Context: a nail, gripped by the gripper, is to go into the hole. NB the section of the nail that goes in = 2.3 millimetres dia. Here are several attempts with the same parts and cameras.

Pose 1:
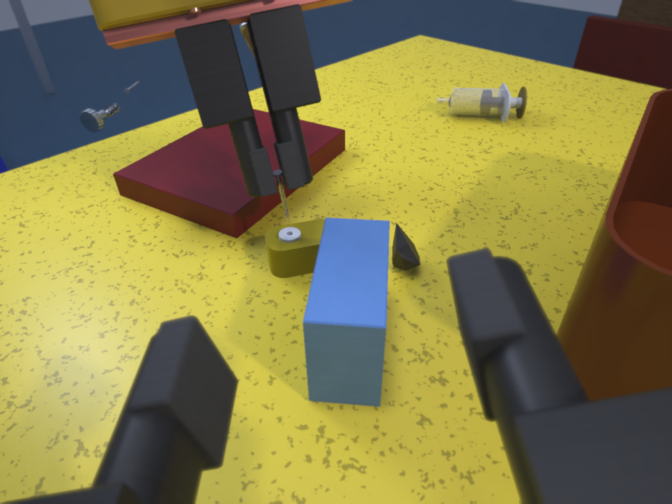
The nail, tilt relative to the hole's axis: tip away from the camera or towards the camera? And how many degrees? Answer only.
0 deg

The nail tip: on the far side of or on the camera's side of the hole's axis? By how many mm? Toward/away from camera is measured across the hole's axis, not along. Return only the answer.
2 mm to the far side

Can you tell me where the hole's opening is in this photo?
[289, 233]

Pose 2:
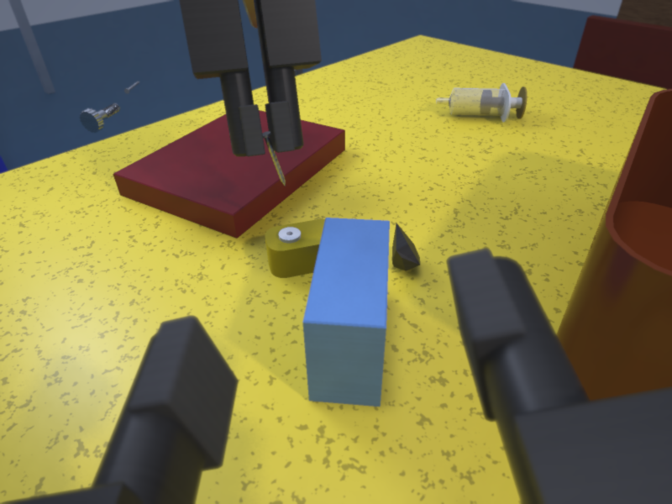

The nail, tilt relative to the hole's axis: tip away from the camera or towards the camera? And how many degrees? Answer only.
5 deg towards

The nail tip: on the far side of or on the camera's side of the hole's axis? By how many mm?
1 mm to the far side

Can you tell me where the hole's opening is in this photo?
[289, 233]
